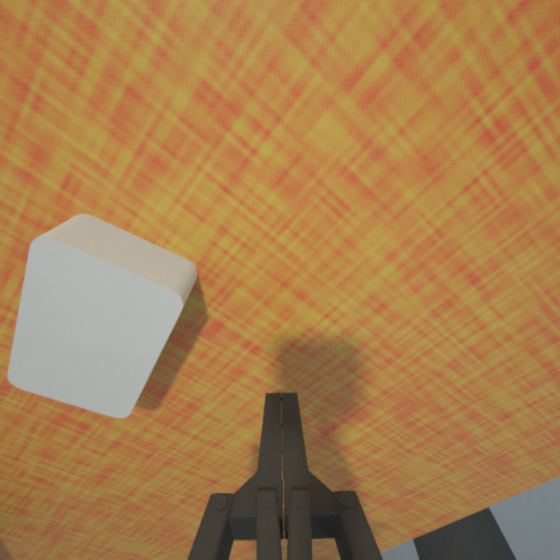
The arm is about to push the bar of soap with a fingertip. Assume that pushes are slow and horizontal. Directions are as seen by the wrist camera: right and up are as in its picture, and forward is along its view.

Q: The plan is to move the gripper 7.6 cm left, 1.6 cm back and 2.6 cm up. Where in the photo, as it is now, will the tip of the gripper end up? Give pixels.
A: (95, 357)

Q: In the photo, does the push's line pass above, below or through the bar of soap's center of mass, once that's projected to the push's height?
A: Below it

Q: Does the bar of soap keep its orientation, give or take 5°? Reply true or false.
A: false

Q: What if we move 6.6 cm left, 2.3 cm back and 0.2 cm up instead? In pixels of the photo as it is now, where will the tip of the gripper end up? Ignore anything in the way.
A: (112, 422)

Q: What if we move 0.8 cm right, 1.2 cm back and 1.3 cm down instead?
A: (301, 446)

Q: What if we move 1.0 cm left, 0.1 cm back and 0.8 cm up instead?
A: (259, 387)

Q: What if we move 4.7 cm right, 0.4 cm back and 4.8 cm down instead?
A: (387, 514)
